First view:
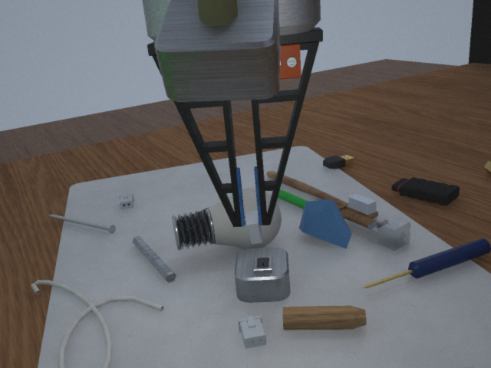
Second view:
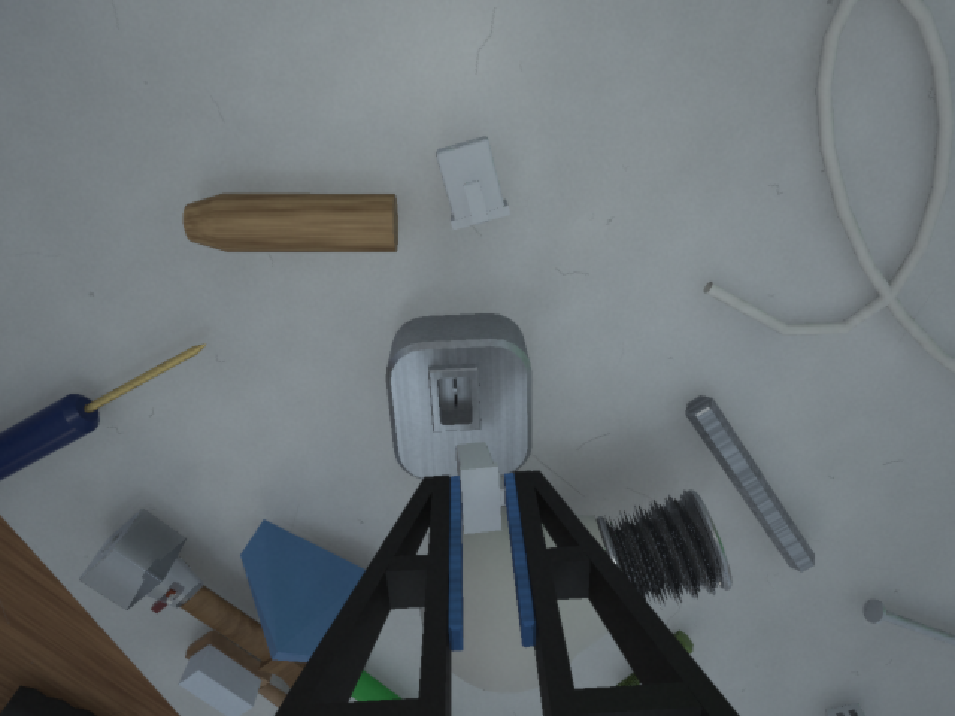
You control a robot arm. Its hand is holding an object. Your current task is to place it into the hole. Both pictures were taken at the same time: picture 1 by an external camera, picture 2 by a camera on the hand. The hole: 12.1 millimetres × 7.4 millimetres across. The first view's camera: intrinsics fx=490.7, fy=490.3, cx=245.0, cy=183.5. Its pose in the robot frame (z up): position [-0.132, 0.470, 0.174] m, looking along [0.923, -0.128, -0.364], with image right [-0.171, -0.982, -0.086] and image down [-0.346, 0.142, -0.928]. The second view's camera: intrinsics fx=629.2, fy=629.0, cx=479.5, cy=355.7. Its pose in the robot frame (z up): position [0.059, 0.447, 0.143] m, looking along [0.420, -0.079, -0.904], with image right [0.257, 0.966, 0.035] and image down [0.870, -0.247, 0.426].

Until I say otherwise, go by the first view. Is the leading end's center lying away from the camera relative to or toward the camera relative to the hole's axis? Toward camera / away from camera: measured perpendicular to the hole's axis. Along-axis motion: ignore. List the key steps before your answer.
The first view: leading end at (256, 237), hole at (263, 262)
The second view: leading end at (472, 467), hole at (455, 401)
Let g be the gap along the axis, d the offset away from the first view's camera, and s the offset to the right in the first view
s ≈ -2.5 mm
In the first view it looks 15.4 mm out along the axis: 0.86 g + 0.51 d = 15.4
In the second view it looks 14.1 mm out along the axis: 0.49 g + 0.87 d + 0.1 s = 14.1
Solving: g = 12.2 mm, d = 9.6 mm
Answer: Away

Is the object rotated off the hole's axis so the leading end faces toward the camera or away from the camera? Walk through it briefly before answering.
Leading end at (256, 237)
10 mm back along its center line: (253, 225)
If it were straight, that would be at (255, 223)
The difference has a component of 1.6 px toward the camera
At about 0.72 px/mm, that's 1.6 / 0.72 = 2.2 mm
Its rear end leans asin(2.2 / 10) = 13° that way, so its leading end points away from the camera
Answer: Away

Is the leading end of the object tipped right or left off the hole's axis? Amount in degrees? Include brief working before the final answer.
Leading end at (256, 237)
10 mm back along its center line: (253, 225)
If it were straight, that would be at (255, 223)
The difference has a component of 1.7 px left
At about 1.64 px/mm, that's 1.7 / 1.64 = 1.0 mm
Its rear end leans asin(1.0 / 10) = 6° that way, so its leading end points right
Answer: Right, 6 deg

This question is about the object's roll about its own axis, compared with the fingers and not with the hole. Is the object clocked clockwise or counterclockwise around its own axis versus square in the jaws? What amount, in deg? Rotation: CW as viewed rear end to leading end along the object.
Counterclockwise, 1 deg

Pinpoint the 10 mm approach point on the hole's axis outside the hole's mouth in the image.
(261, 248)

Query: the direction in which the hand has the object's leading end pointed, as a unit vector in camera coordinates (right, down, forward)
[0.18, 0.81, 0.55]

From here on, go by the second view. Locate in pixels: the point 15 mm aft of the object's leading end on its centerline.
(480, 497)

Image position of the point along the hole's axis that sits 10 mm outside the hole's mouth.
(455, 424)

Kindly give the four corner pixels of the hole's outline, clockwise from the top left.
(436, 378), (470, 376), (472, 423), (440, 425)

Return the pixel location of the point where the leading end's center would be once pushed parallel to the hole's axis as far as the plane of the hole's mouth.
(471, 436)

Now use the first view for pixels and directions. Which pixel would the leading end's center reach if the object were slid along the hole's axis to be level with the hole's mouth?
(258, 255)

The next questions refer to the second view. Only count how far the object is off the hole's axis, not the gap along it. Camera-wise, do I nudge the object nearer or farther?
nearer

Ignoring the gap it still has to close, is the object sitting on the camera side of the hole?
No
